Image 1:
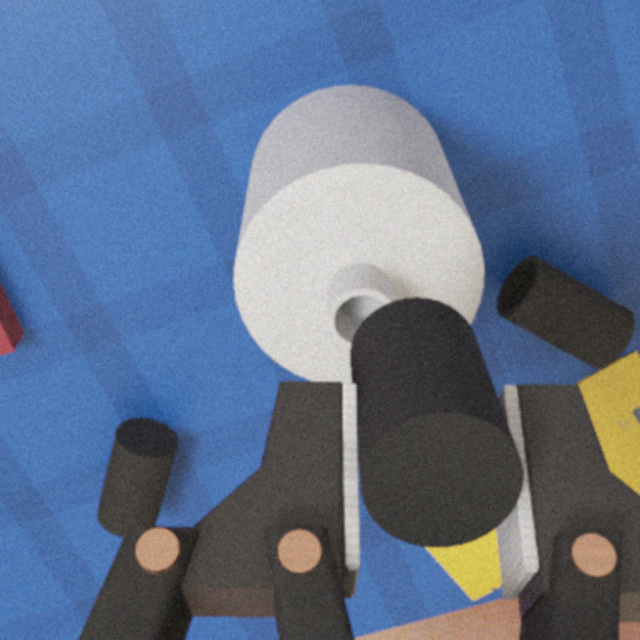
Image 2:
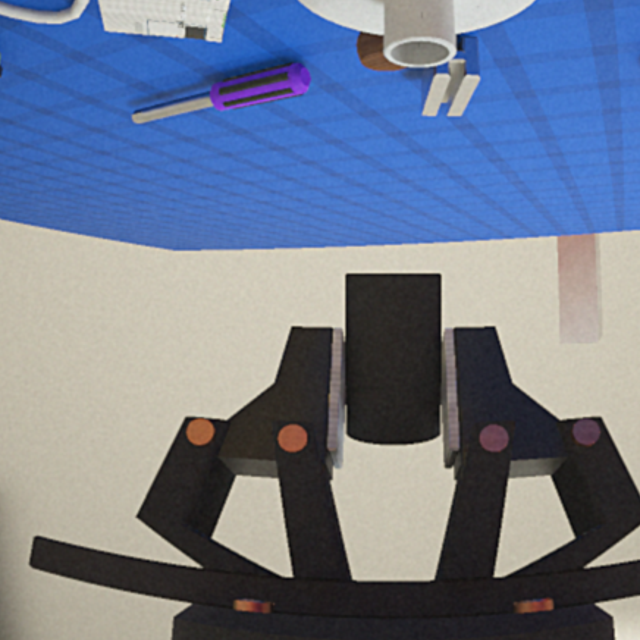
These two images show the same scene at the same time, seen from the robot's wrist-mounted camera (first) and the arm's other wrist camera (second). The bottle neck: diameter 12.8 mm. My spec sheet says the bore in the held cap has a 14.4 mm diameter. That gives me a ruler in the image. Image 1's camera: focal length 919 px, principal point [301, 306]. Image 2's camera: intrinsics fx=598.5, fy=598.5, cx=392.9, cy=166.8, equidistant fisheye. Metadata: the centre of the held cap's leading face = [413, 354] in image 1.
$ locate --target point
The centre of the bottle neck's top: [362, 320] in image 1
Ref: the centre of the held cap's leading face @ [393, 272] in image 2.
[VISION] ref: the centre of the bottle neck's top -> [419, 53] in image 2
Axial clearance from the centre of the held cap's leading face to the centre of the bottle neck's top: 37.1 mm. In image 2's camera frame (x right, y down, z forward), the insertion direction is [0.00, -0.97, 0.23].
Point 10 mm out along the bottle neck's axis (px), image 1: [365, 348]
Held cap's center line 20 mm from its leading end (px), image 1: [430, 431]
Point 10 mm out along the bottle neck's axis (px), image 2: [420, 106]
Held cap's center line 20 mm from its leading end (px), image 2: [393, 379]
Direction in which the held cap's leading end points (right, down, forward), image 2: [0.00, -0.98, 0.17]
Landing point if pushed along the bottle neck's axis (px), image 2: [393, 84]
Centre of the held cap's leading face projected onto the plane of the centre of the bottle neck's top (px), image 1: [392, 245]
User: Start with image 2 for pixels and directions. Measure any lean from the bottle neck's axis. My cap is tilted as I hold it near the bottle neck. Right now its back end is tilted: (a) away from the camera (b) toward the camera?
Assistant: a
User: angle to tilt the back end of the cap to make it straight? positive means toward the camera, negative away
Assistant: +3°
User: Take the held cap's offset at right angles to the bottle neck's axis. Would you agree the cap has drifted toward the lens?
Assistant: No
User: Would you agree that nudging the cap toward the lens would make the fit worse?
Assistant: No
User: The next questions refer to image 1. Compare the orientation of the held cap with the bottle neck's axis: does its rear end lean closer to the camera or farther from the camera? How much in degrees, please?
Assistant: 3° closer
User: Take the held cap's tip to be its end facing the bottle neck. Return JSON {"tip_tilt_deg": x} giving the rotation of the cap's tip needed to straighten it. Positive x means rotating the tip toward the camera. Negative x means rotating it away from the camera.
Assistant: {"tip_tilt_deg": 3}
